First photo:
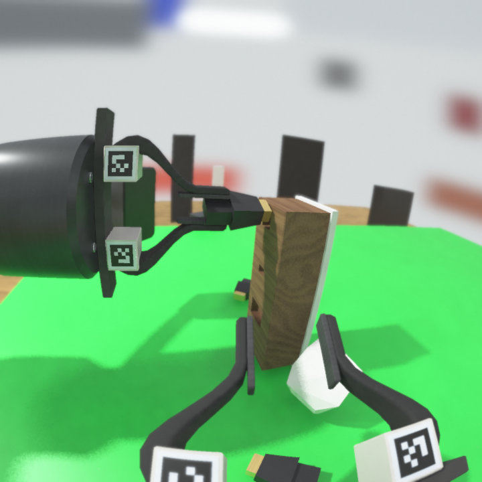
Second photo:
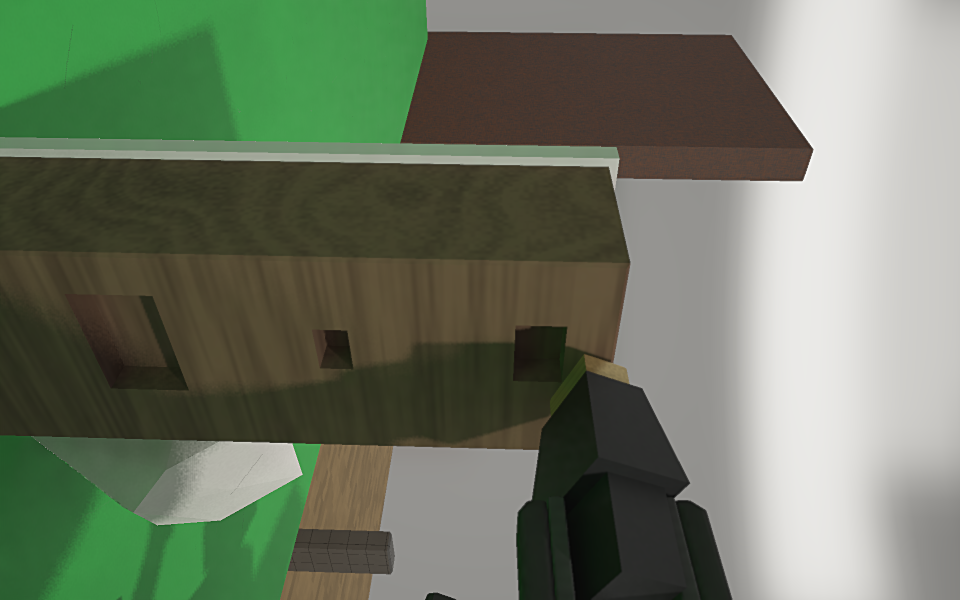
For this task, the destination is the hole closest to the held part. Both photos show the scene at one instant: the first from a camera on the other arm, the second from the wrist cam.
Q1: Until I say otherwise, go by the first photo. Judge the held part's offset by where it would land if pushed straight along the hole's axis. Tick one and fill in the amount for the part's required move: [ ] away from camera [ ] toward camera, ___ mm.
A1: Away from camera, 5.9 mm
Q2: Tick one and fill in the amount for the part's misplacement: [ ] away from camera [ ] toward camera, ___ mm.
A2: Toward camera, 5.9 mm
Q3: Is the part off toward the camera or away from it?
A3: toward
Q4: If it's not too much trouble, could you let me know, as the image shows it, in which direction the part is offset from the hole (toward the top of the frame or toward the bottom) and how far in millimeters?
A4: Toward the top of the frame, 6.4 mm
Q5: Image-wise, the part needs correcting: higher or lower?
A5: Lower
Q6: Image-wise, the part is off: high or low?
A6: High
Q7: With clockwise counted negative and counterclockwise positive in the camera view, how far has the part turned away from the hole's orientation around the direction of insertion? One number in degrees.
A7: -23°
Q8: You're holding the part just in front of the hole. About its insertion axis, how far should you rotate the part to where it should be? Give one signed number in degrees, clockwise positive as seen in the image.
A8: -23°
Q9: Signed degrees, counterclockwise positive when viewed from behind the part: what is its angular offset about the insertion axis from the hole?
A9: -23
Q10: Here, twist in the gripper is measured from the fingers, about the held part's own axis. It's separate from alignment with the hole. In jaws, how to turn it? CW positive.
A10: -23°
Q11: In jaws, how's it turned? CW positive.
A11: +23°
